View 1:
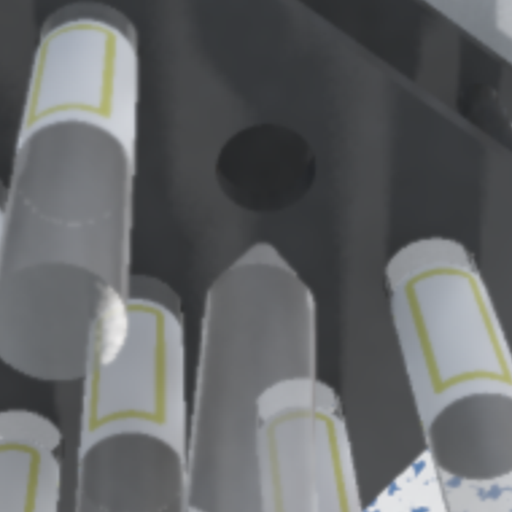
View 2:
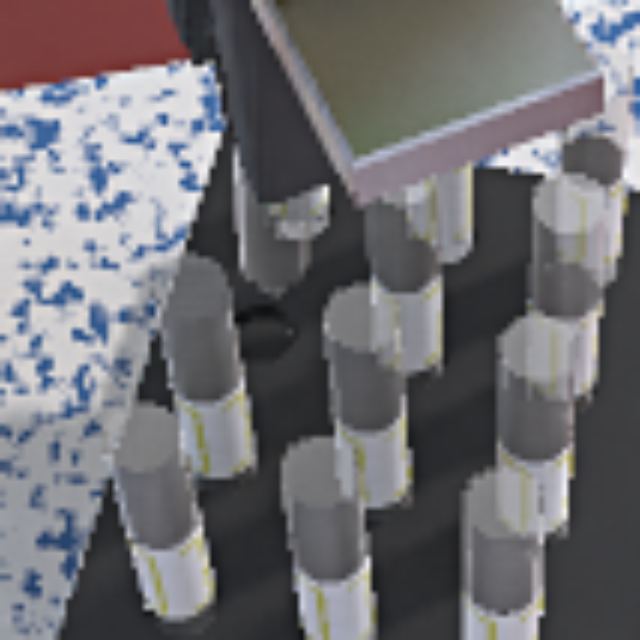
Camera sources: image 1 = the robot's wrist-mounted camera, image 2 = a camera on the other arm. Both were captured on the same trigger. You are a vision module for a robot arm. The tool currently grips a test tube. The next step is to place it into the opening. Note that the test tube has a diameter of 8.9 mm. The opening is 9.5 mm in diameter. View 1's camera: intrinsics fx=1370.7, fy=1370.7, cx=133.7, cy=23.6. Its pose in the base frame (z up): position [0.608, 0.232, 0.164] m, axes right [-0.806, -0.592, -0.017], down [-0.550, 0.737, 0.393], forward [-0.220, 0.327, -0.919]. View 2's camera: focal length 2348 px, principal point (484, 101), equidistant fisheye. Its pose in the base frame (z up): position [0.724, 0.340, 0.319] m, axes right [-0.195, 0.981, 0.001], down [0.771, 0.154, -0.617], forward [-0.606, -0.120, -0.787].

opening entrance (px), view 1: (265, 168)
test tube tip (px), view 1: (262, 254)
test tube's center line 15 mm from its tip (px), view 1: (257, 362)
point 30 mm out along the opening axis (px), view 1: (294, 366)
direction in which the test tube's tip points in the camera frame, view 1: [0.11, -0.41, 0.91]
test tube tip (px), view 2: (274, 288)
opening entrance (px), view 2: (261, 333)
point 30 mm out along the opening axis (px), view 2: (243, 205)
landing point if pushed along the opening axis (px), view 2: (280, 332)
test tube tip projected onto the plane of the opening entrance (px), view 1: (254, 191)
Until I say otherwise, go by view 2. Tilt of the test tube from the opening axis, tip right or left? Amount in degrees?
3 degrees left
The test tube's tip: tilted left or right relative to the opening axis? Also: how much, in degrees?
3 degrees left
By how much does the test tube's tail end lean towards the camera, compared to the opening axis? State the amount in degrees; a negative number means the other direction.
5
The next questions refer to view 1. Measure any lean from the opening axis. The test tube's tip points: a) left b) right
b
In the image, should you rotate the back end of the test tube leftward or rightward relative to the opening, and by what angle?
Rightward, 6°
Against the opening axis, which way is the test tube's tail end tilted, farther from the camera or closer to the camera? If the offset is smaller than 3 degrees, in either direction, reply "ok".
ok
